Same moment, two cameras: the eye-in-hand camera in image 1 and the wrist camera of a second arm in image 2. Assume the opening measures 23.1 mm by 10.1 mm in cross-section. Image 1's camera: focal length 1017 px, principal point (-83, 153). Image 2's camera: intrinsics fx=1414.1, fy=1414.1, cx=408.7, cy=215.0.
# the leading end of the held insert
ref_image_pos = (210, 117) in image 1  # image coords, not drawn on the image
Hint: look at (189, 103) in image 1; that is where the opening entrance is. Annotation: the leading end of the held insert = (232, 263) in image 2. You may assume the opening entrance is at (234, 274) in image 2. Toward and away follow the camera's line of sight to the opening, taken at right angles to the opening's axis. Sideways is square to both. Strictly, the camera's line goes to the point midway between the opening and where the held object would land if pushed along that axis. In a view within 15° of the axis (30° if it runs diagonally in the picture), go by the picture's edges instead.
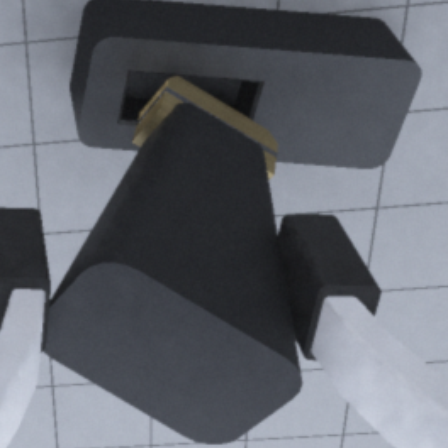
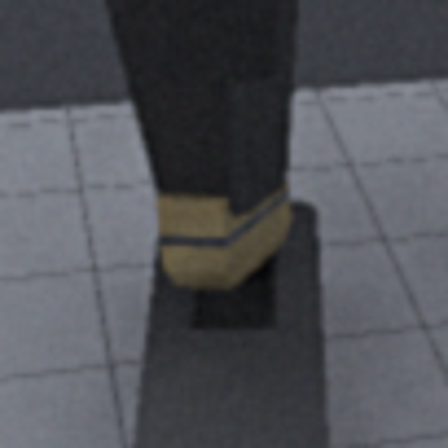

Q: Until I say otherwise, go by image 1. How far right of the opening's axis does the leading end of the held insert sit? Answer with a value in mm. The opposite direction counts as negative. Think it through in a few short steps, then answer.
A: Tip at (210, 117), opening at (189, 103)
Gap along the axis ≈ 4.1 mm
Pushed straight in, it lands at (205, 105)
Its miss has a component of 14.1 px right
Scale that way ≈ 5.75 px/mm
Offset = 14.1 / 5.75 = 2.5 mm
=> 2.5

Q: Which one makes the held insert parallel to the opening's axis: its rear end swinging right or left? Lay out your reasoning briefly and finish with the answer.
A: Tip at (210, 117)
50 mm back along its center line: (171, 314)
If it were straight, that would be at (285, 308)
The difference has a component of 109.5 px left
At about 7.42 px/mm, that's 109.5 / 7.42 = 14.8 mm
Its rear end leans asin(14.8 / 50) = 17° that way, so its tip points right
=> Right

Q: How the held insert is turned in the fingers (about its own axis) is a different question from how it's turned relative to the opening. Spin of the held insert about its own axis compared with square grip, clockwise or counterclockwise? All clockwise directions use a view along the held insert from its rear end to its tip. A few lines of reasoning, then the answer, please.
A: Across its tip, its midline runs from (165, 90) to (254, 144)
Square in the fingers, that would run from (157, 107) to (264, 127)
So it's rolled about 25° clockwise
=> Clockwise

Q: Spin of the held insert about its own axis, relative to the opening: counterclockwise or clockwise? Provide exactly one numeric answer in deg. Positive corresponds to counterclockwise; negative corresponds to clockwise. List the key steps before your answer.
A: Across its tip, its midline runs from (165, 90) to (254, 144)
Matched to the opening, that would run from (157, 105) to (263, 129)
So it's rolled about 22° clockwise
=> -22

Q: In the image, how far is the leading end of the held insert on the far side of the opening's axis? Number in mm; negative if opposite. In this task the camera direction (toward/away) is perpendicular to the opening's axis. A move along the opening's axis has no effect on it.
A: 1.7

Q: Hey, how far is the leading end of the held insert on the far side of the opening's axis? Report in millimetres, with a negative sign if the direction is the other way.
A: 1.7
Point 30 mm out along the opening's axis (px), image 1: (225, 201)
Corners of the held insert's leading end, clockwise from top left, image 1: (177, 75), (268, 130), (241, 157), (153, 104)
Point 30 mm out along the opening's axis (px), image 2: (235, 83)
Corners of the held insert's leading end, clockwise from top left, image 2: (176, 285), (234, 239), (284, 242), (230, 289)
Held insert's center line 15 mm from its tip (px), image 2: (222, 156)
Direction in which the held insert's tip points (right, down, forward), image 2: [0.05, 0.95, 0.30]
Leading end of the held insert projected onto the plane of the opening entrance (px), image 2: (232, 287)
